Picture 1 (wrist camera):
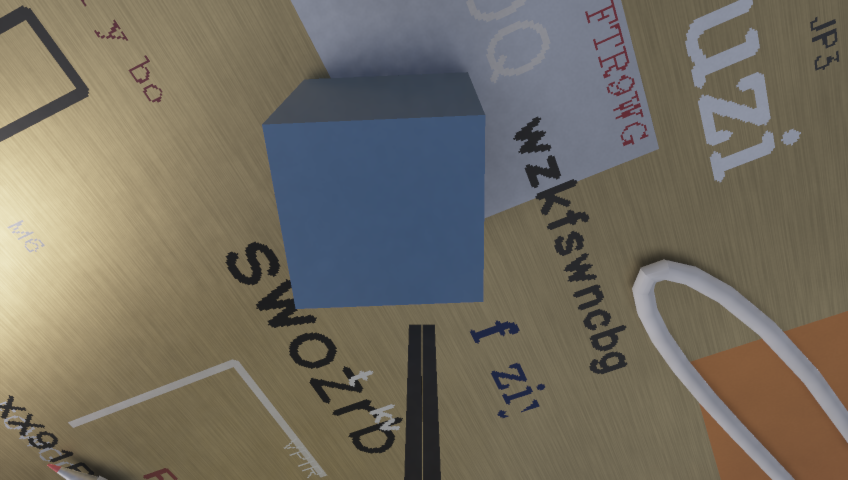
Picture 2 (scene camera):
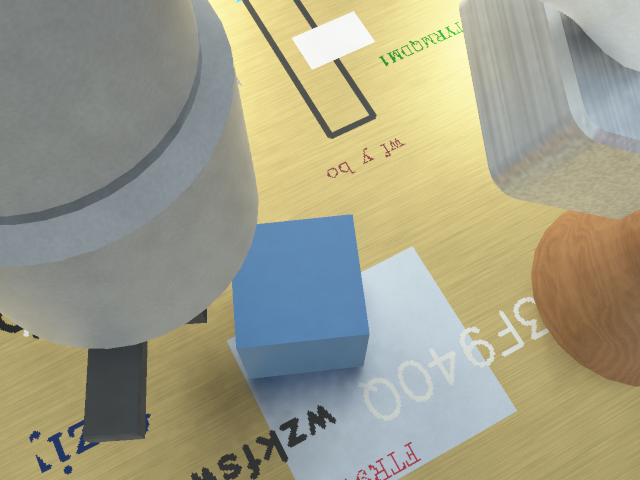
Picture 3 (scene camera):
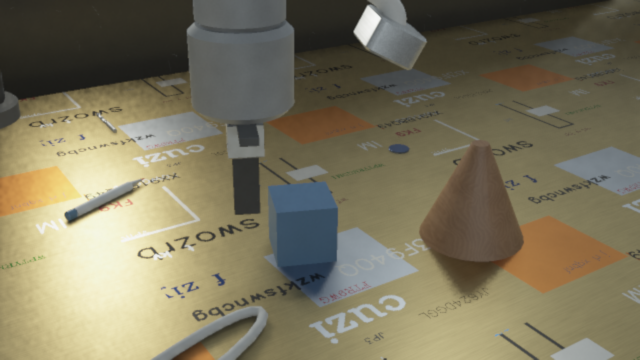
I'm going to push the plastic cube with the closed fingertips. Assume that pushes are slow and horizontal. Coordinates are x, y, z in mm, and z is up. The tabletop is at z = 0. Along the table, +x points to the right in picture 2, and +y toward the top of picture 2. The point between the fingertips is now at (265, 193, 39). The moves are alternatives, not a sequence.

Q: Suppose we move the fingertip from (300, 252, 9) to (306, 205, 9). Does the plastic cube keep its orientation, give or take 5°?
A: Yes.

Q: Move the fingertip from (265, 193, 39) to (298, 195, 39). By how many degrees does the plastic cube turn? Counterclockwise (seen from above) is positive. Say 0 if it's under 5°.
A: 15

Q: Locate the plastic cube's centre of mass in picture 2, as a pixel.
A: (298, 299)

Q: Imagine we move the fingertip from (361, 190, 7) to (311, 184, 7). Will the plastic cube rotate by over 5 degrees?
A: Yes.

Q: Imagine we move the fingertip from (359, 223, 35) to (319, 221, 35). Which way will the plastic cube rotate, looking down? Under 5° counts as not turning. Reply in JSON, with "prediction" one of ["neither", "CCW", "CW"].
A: {"prediction": "CCW"}

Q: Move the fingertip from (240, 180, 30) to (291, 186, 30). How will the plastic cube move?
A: It slides, and turns counterclockwise by about 15° (seen from above).

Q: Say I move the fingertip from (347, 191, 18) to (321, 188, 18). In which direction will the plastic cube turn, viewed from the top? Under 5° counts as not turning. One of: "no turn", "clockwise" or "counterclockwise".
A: clockwise

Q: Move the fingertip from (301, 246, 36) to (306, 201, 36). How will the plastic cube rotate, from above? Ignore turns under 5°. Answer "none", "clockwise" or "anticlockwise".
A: none

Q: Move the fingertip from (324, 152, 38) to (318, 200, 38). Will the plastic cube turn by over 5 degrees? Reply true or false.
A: true

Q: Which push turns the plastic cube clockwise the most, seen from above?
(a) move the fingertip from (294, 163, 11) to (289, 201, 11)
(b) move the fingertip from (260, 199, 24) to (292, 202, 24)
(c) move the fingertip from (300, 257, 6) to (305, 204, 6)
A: (a)

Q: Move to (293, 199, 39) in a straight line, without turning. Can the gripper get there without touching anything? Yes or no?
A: No
